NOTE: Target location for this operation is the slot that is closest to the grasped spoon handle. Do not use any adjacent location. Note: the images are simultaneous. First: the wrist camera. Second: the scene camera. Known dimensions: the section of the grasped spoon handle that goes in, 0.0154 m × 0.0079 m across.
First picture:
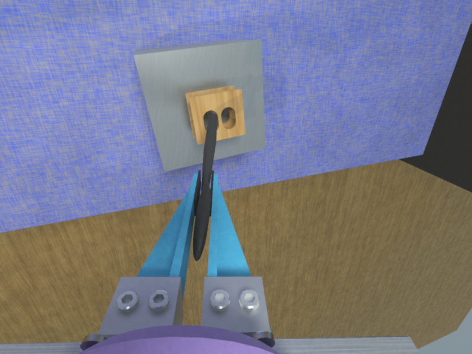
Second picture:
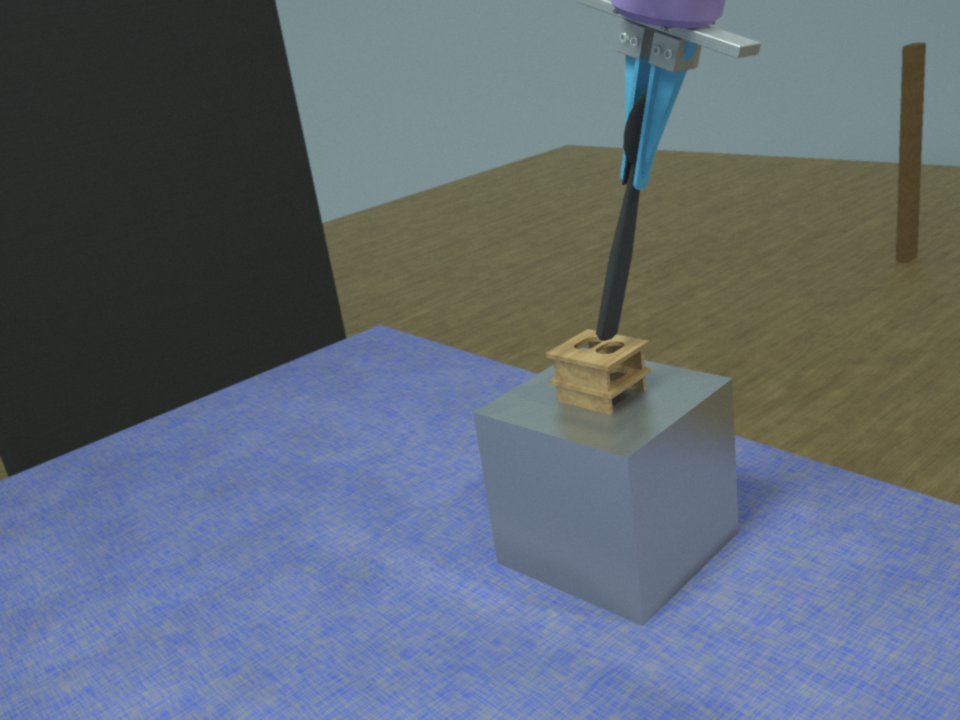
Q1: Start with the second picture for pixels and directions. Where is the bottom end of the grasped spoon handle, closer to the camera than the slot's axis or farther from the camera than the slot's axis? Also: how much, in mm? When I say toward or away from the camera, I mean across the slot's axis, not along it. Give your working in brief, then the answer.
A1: The second picture: leading end at (605, 338), slot at (609, 347)
The first picture: leading end at (212, 120), slot at (211, 121)
Let g be the gap along the axis, d the offset away from the second picture's camera, and s the offset to the right in the second picture
s ≈ -2.2 mm
In the second picture it looks 6.2 mm out along the axis: 0.92 g + 0.39 d = 6.2
In the first picture it looks -0.3 mm out along the axis: 0.36 g + 0.93 d + 0.08 s = -0.3
Solving: g = 8.1 mm, d = -3.3 mm
Answer: Closer, 3.3 mm

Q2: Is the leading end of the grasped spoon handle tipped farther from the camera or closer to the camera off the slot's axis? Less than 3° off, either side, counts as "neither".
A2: Farther

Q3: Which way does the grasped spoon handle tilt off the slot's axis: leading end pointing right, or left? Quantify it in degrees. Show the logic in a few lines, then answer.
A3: Leading end at (605, 338)
50 mm back along its center line: (618, 269)
If it were straight, that would be at (598, 263)
The difference has a component of 19.1 px right
At about 1.65 px/mm, that's 19.1 / 1.65 = 11.6 mm
Its tail end leans asin(11.6 / 50) = 13° that way, so its leading end points left
Answer: Left, 13°

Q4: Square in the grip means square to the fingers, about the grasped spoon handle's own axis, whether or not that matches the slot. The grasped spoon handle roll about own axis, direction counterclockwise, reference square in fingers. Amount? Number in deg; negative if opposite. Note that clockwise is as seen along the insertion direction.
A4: -9

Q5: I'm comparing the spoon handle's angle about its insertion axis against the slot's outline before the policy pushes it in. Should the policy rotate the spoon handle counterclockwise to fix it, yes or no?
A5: Yes.

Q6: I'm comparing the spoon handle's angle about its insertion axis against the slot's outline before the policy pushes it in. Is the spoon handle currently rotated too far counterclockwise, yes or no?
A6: No.

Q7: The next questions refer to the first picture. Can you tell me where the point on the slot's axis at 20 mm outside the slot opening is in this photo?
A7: (216, 127)

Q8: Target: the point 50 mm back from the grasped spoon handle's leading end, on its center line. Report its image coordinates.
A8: (210, 141)

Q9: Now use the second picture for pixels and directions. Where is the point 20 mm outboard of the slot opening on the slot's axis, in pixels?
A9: (607, 318)

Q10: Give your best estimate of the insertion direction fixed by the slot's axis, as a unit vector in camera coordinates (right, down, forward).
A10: [0.14, 0.91, 0.38]

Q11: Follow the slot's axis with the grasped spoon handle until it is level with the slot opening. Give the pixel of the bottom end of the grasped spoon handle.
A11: (606, 349)

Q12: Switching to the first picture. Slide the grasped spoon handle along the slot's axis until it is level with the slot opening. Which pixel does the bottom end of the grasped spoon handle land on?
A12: (210, 117)
